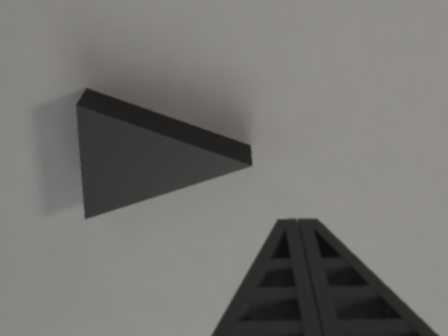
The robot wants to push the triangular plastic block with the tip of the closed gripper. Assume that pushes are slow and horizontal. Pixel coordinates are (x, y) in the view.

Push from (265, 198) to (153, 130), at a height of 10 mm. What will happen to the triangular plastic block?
It slides, and turns counterclockwise by about 55° (seen from above).
